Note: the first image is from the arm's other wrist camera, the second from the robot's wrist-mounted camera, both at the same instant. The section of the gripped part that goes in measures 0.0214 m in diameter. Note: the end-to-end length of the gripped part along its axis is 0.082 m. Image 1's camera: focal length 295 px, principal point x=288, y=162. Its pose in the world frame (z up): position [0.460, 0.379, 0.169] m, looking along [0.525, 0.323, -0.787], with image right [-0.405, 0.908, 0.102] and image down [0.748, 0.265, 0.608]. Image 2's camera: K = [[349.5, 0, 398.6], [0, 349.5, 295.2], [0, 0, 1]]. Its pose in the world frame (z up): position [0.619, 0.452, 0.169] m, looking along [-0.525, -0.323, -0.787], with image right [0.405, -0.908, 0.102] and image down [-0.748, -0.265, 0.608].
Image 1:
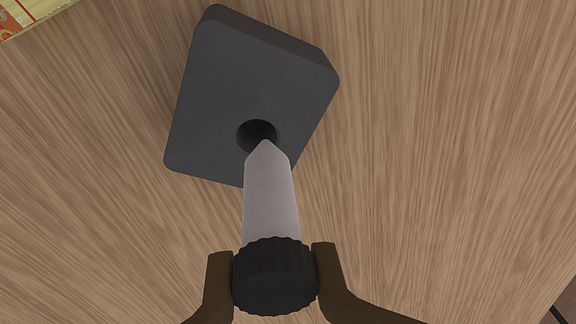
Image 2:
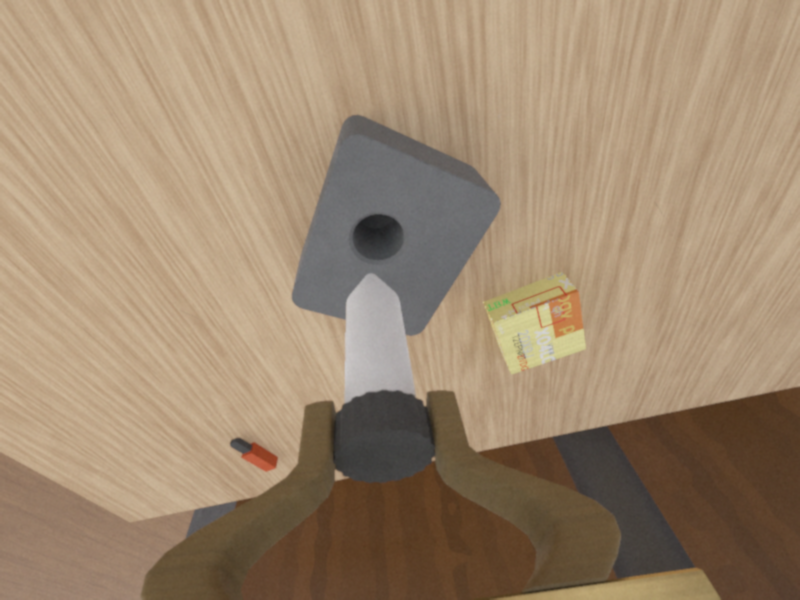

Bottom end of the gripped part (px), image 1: x=265, y=143
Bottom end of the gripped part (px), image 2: x=371, y=278
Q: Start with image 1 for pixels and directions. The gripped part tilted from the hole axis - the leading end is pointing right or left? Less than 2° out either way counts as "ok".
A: ok
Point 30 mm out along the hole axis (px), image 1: x=257, y=171
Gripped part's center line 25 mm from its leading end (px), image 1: x=267, y=174
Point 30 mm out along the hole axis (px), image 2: x=382, y=275
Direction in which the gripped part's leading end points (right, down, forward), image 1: [-0.10, -0.61, 0.79]
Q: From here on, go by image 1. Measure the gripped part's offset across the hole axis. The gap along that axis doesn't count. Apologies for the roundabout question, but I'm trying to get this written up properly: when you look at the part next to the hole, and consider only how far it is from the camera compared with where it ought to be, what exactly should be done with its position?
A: Move it farther from the camera
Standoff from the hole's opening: 19 mm
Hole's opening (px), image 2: x=378, y=239
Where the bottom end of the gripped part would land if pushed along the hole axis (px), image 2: x=369, y=256
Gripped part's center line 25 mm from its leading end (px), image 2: x=373, y=315
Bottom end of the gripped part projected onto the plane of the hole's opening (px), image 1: x=264, y=125
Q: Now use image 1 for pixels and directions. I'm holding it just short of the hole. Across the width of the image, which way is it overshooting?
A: To the right.
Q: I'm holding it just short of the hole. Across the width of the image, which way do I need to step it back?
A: To the left.
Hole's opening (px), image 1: x=256, y=138
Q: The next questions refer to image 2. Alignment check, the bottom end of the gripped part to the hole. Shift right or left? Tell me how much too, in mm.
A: 5 mm right
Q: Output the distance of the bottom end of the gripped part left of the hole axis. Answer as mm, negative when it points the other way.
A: 5
